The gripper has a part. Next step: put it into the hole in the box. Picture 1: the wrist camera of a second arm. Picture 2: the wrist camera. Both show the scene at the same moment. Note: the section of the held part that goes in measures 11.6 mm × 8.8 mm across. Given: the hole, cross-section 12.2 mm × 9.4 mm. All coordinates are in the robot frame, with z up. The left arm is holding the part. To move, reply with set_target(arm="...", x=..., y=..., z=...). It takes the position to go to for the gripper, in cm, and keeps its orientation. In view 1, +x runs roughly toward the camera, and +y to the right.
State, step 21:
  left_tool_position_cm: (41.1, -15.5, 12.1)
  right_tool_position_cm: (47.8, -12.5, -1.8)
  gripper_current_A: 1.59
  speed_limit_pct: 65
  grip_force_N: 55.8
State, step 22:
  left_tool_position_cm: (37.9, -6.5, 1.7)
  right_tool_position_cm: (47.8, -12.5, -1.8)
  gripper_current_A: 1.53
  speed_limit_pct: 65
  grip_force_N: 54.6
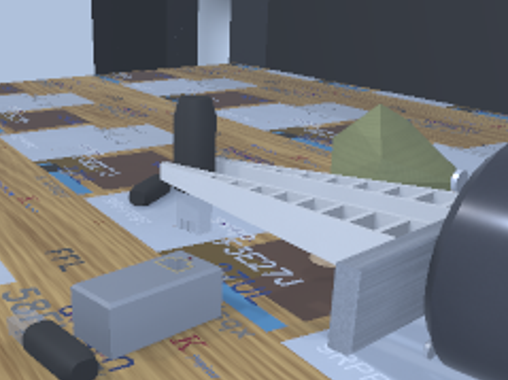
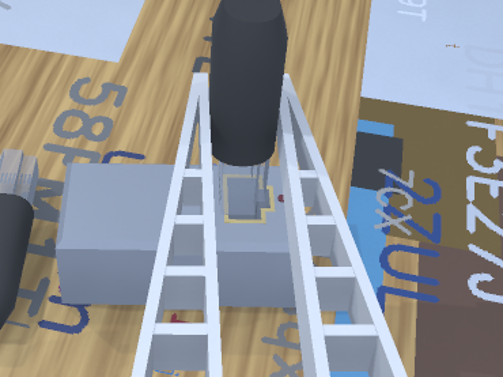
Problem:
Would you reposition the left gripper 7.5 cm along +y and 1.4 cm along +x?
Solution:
set_target(arm="left", x=39.3, y=1.0, z=1.7)
